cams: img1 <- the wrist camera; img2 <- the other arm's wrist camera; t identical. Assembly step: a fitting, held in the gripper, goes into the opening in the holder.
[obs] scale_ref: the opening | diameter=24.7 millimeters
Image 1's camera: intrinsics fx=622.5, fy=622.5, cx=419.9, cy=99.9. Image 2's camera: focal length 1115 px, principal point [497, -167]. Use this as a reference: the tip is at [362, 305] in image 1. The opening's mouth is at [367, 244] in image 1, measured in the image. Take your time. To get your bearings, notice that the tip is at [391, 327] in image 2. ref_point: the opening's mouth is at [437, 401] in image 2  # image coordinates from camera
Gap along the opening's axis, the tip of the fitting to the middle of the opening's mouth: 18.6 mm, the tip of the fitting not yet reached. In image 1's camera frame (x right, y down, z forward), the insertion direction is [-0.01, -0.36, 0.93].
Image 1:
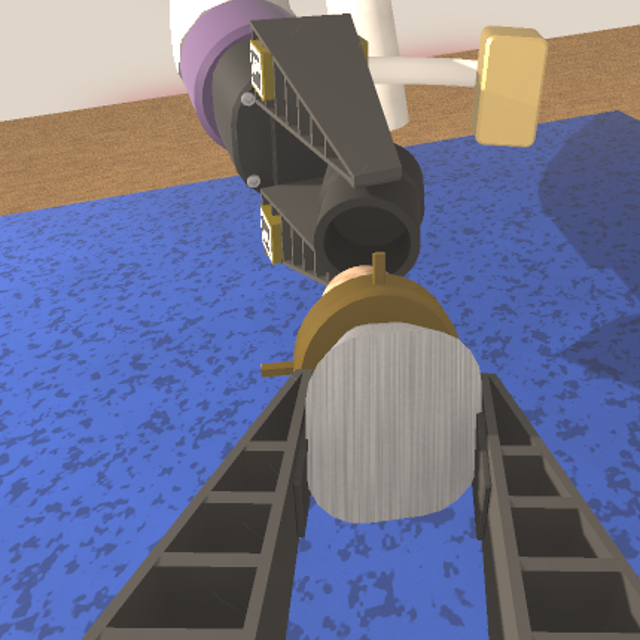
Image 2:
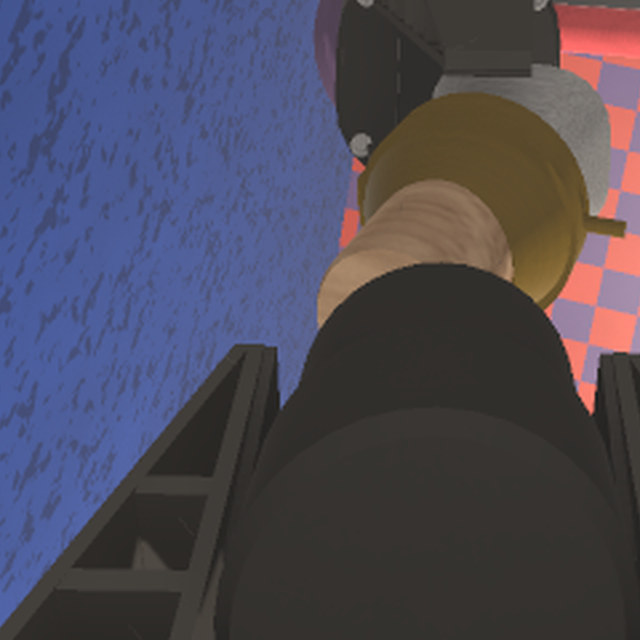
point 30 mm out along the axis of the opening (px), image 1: [358, 317]

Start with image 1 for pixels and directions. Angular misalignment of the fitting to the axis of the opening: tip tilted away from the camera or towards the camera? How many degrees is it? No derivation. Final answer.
20 degrees away
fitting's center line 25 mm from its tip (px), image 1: [373, 347]

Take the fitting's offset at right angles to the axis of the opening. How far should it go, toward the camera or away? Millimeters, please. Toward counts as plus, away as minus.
+6 mm

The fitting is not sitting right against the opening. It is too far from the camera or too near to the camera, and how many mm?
Too far from the camera, by 6 mm.

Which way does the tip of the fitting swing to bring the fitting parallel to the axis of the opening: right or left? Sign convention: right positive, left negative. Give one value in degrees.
8
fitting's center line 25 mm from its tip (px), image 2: [458, 231]
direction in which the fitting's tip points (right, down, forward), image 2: [-0.30, 0.14, -0.94]
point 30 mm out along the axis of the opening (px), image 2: [441, 292]
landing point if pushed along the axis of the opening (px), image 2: [381, 399]
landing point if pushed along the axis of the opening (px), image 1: [367, 262]
